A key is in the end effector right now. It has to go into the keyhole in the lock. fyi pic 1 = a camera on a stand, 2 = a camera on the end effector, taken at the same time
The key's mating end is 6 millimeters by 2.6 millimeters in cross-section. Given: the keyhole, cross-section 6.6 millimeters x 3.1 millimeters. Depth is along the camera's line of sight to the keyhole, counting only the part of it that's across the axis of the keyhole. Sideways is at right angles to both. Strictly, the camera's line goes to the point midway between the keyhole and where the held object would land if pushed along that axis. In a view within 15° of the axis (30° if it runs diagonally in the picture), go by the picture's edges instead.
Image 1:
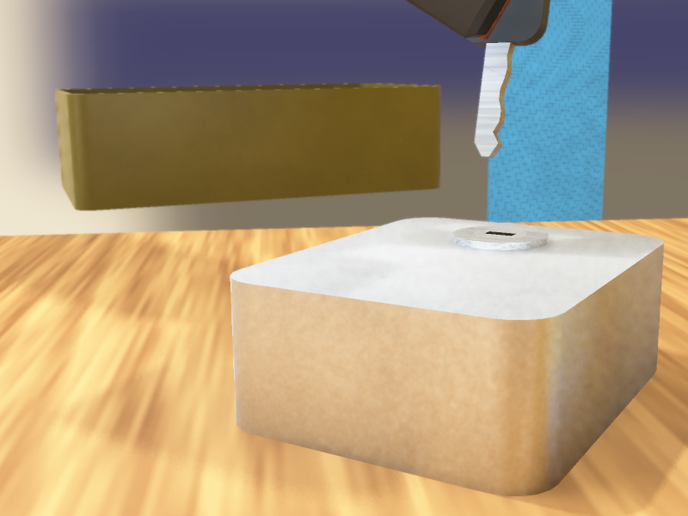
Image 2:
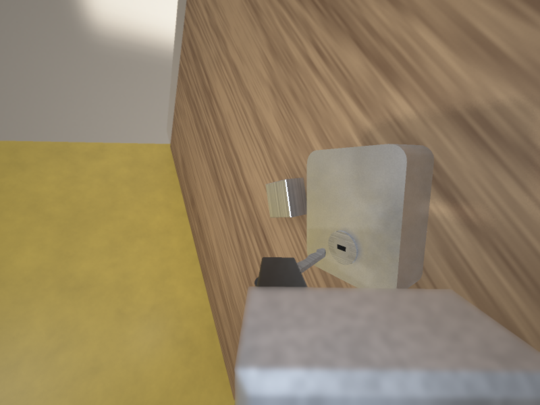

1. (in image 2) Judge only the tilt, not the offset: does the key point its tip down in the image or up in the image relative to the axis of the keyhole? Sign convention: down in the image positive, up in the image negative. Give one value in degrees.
-12

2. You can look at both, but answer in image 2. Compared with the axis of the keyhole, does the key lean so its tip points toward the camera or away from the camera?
Toward

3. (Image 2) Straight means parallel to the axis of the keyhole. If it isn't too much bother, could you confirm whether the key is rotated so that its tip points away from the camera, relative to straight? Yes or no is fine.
No

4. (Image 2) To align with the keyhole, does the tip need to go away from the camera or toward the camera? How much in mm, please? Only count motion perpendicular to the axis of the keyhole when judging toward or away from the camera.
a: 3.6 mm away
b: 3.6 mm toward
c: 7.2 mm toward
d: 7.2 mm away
a

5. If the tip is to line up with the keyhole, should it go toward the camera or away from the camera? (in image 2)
Away

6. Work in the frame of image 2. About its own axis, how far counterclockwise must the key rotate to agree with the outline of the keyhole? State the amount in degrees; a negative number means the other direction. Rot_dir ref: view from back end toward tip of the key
2

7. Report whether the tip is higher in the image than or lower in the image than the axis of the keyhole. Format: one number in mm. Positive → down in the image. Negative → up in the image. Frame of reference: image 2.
-1.9

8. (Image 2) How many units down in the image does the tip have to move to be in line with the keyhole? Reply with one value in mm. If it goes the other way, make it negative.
1.9
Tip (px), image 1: (487, 157)
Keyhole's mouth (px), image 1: (500, 233)
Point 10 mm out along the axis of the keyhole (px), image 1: (501, 189)
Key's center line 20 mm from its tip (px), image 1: (498, 67)
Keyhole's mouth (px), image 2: (341, 247)
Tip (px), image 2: (324, 250)
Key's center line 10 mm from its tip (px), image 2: (312, 258)
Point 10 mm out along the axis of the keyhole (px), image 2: (330, 251)
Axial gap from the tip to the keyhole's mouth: 17.6 mm
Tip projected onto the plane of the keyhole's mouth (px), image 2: (344, 243)
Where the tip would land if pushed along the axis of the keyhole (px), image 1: (486, 235)

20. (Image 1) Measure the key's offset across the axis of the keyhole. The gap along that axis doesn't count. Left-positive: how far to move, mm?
-3.2 mm

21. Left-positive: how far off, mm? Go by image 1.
3.2 mm

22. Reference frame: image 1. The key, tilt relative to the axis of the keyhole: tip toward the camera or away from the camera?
Toward

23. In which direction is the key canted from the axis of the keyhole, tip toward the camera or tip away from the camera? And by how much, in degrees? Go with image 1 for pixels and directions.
13° toward

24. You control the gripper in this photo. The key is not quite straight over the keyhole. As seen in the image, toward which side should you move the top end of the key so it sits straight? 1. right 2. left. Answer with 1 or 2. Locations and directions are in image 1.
2

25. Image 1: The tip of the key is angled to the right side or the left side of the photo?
It is angled to the left side.
